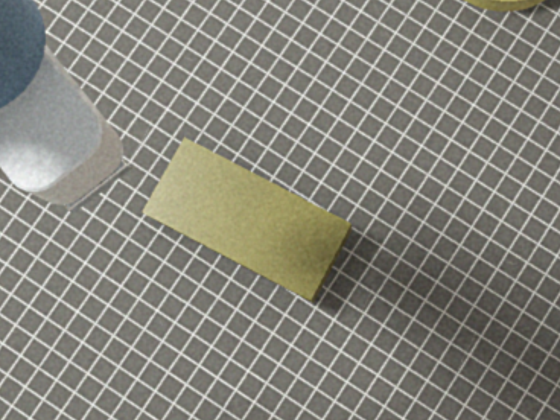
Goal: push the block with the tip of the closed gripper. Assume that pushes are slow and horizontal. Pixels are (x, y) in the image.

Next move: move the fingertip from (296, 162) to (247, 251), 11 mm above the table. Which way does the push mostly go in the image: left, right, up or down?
down

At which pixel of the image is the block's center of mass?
(249, 221)

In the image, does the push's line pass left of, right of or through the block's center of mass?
Right of it

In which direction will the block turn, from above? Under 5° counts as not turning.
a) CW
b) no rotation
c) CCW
a
